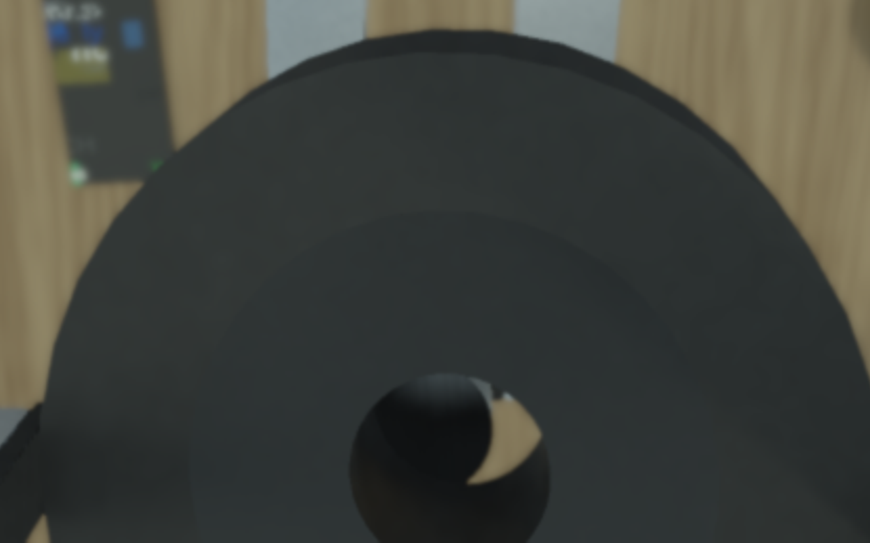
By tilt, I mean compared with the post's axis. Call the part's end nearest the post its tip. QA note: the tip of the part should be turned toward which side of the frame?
Left

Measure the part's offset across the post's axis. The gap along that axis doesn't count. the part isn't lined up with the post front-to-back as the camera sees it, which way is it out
forward, toward the camera

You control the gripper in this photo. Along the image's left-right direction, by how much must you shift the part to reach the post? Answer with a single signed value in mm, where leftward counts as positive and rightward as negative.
+2.4 mm
